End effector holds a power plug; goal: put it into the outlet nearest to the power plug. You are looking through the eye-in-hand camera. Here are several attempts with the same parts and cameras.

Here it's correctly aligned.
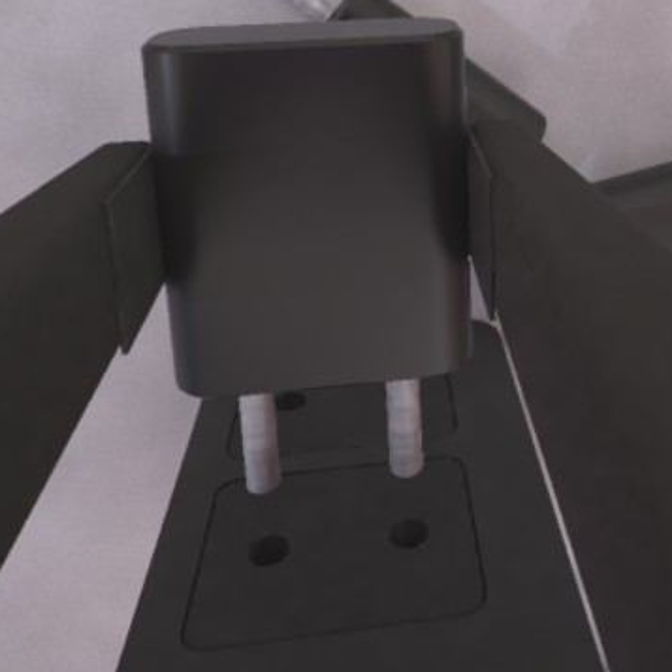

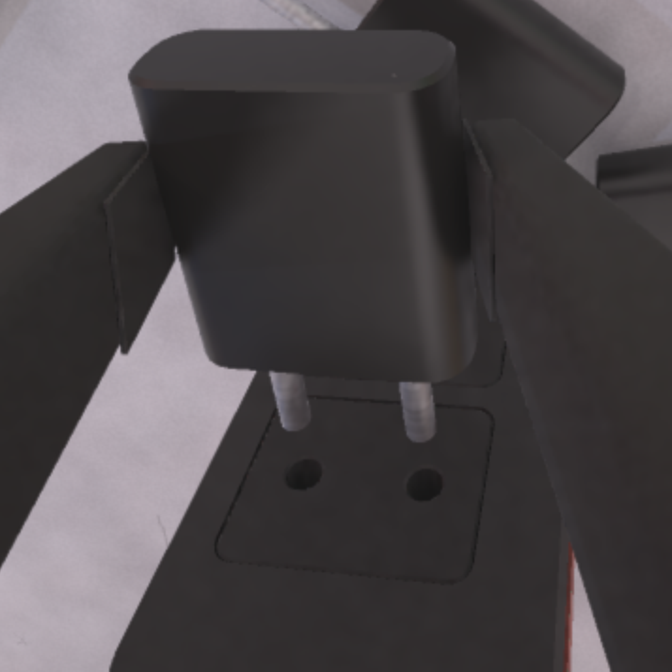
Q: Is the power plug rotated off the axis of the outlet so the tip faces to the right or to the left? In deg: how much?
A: right, 1 degree
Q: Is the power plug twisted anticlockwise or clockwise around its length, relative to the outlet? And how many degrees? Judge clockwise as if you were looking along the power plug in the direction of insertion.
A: clockwise, 1 degree
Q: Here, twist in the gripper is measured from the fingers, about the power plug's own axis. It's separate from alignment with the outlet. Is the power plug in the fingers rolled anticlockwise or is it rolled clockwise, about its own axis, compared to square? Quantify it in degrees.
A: clockwise, 16 degrees
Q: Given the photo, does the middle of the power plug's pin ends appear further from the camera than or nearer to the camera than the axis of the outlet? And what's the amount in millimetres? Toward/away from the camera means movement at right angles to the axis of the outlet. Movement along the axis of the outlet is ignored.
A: nearer, 0.2 mm
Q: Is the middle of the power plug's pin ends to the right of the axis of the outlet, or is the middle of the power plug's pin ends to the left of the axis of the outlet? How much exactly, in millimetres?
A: right, 0.4 mm
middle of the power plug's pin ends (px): (358, 426)

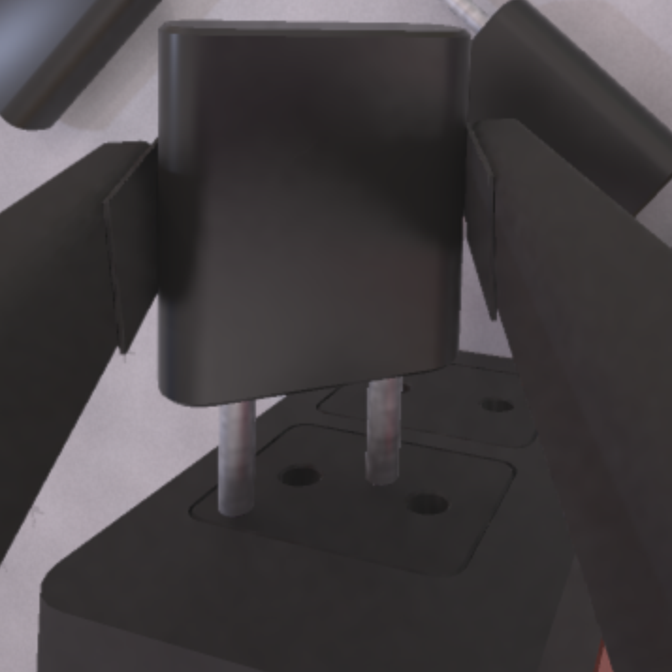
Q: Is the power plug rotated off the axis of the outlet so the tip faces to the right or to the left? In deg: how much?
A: right, 1 degree
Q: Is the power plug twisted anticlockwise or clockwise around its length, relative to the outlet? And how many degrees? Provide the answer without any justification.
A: anticlockwise, 40 degrees
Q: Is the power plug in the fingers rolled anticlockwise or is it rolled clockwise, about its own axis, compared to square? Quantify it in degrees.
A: anticlockwise, 15 degrees
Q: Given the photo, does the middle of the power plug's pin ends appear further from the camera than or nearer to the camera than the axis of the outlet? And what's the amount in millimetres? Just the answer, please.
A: nearer, 4.6 mm
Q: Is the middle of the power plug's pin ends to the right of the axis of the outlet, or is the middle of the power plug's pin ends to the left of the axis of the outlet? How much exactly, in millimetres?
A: left, 6.7 mm
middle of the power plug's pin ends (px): (311, 493)

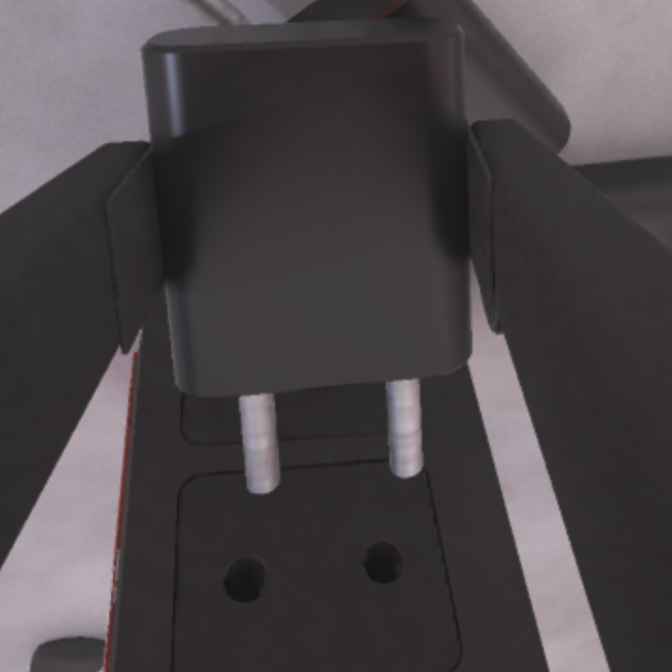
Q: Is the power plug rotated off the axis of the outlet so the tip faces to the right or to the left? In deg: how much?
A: right, 21 degrees
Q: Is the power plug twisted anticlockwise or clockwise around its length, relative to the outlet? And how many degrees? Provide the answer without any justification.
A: clockwise, 10 degrees
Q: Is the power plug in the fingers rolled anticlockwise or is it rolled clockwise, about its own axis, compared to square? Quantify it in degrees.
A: 0 degrees
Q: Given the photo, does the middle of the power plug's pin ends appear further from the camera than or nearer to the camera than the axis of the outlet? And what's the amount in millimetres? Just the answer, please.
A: further, 5.1 mm
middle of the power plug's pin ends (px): (336, 477)

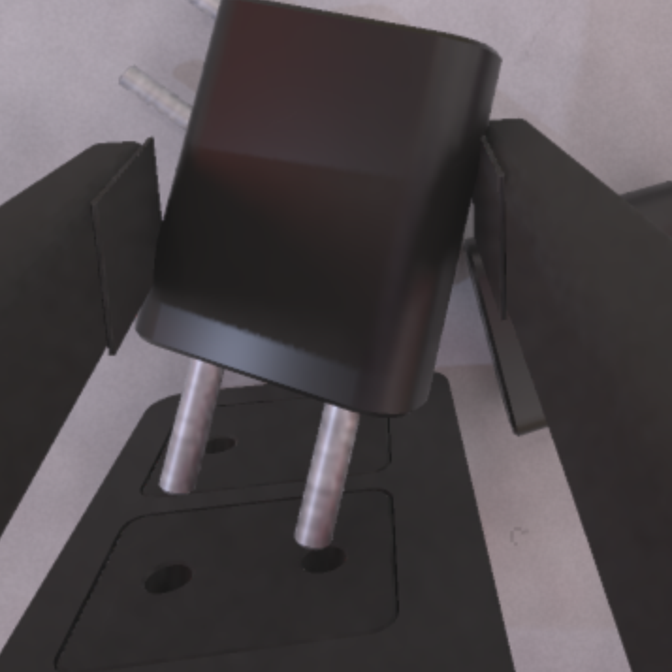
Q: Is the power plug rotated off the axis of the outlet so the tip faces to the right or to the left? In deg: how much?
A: left, 17 degrees
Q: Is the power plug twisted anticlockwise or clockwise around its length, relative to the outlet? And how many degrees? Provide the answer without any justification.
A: clockwise, 24 degrees
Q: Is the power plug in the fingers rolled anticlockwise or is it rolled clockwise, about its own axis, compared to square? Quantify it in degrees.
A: clockwise, 23 degrees
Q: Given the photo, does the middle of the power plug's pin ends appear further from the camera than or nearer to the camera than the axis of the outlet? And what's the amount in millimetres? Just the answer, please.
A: nearer, 4.5 mm
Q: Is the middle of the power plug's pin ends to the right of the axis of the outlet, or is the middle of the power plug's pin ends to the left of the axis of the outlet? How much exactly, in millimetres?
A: left, 0.2 mm
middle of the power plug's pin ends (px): (242, 515)

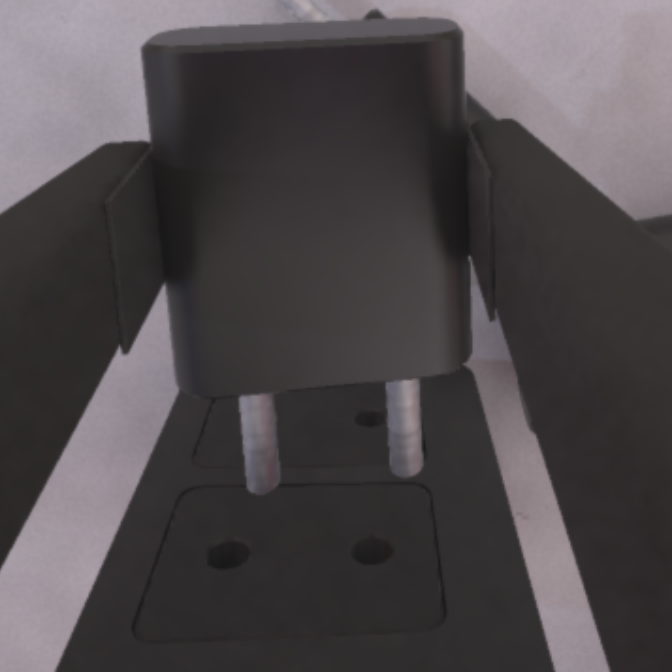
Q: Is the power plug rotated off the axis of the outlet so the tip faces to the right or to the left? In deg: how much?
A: right, 6 degrees
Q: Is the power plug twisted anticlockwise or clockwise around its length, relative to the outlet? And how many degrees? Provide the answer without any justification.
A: 0 degrees
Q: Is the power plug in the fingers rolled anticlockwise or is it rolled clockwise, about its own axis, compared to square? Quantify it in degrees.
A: 0 degrees
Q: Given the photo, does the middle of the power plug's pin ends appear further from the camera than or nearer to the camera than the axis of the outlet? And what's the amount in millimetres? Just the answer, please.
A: further, 0.2 mm
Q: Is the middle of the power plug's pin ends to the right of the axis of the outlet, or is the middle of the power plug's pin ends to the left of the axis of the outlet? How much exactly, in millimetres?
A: right, 4.1 mm
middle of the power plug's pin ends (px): (336, 477)
